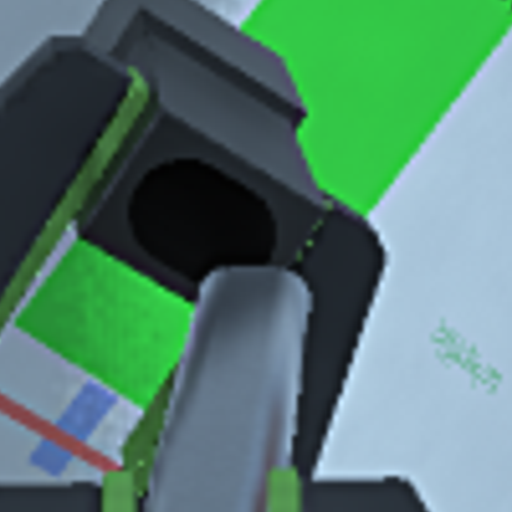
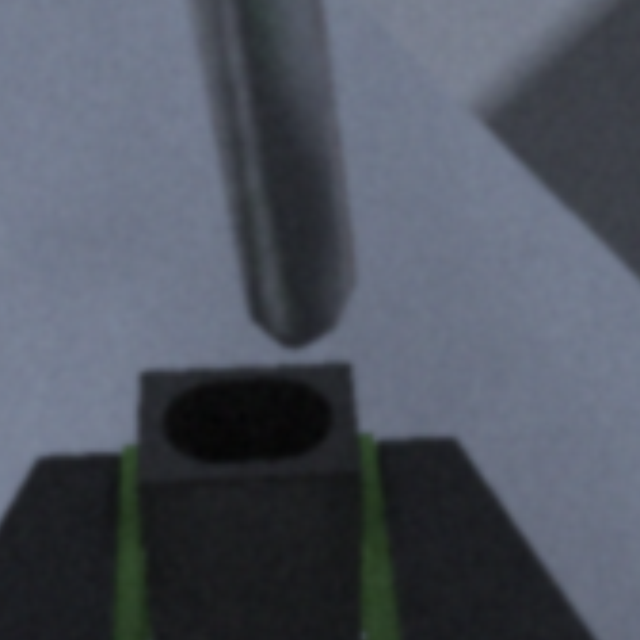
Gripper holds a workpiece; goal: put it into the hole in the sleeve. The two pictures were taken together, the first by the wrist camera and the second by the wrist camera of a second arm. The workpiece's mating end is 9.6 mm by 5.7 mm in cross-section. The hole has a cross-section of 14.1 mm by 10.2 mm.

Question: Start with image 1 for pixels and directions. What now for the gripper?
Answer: Tilt the workpiece's tail end 8.5 degrees right, pivoting on its leading end. Turn it 33.6 degrees clockwise, as seen from its tail end. Move the workpiece 3.3 mm left and 3.7 mm closer to the camera. Then push it straight in.
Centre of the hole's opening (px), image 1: (203, 224)
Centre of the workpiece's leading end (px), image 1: (257, 284)
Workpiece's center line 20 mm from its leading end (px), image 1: (241, 365)
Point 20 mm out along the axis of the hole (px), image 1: (218, 290)
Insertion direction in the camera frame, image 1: [-0.17, -0.33, 0.93]
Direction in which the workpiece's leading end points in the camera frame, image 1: [-0.02, -0.36, 0.93]
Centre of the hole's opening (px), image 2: (248, 419)
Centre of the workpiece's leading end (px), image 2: (307, 326)
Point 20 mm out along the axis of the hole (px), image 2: (239, 220)
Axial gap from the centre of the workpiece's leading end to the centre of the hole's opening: 9.7 mm
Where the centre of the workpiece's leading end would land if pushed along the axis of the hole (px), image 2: (308, 417)
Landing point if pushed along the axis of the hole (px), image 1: (248, 253)
